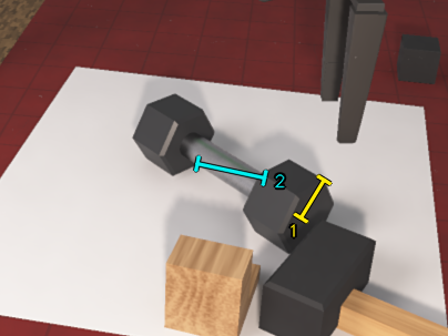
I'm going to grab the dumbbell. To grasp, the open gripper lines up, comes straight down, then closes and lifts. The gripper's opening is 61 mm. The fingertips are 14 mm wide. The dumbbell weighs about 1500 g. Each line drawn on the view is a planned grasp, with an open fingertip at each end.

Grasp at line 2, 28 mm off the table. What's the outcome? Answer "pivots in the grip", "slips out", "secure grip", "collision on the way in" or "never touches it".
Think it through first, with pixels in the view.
Open fingertips: (197, 163) and (264, 178)
Way in: a finger hits the dumbbell at (199, 151).
Answer: collision on the way in
